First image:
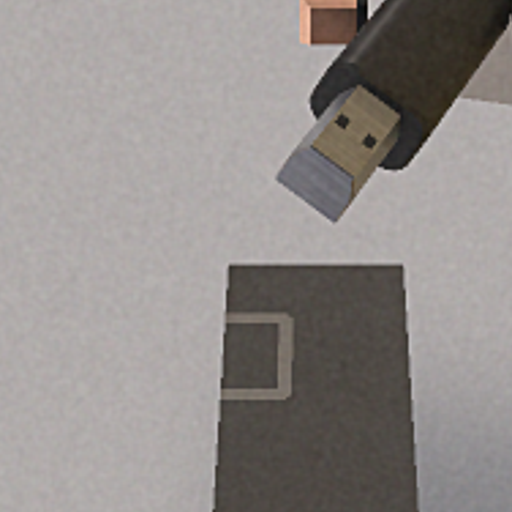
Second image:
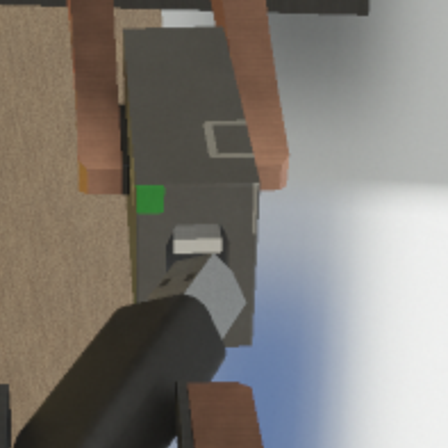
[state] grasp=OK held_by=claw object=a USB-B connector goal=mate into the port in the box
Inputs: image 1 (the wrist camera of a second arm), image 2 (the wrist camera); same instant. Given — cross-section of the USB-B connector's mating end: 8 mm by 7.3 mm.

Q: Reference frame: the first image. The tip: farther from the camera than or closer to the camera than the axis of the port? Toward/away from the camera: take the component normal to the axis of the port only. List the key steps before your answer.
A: The first image: tip at (317, 182), port at (314, 339)
The second image: tip at (207, 281), port at (198, 249)
Let g be the gap along the axis, d the offset away from the first image's camera, and s the offset to the right in the first image
s ≈ 0.4 mm
In the first image it looks 16.1 mm out along the axis: 0.69 g - 0.73 d = 16.1
In the second image it looks 4.1 mm out along the axis: 0.55 g + 0.83 d - 0.12 s = 4.1
Solving: g = 16.8 mm, d = -6.2 mm
Final answer: closer
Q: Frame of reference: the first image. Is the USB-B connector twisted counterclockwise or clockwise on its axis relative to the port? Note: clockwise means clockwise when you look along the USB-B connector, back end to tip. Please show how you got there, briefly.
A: Across its tip, its midline runs from (286, 159) to (348, 206)
Matched to the port, that would run from (283, 172) to (352, 193)
So it's rolled about 27° counterclockwise
Final answer: counterclockwise
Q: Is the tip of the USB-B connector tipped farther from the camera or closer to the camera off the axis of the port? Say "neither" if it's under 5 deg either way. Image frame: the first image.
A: neither
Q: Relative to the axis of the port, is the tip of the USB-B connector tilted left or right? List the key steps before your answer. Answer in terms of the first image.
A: Tip at (317, 182)
30 mm back along its center line: (431, 35)
If it were straight, that would be at (317, 24)
The difference has a component of 112.9 px right
At about 8.6 px/mm, that's 112.9 / 8.6 = 13.1 mm
Its back end leans asin(13.1 / 30) = 26° that way, so its tip points left
Final answer: left
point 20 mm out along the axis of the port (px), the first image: (314, 211)
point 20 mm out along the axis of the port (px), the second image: (211, 338)
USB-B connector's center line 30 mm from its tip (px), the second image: (105, 425)
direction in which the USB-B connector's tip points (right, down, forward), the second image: [0.44, -0.44, 0.79]
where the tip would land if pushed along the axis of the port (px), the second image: (196, 210)
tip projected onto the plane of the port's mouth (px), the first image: (318, 292)
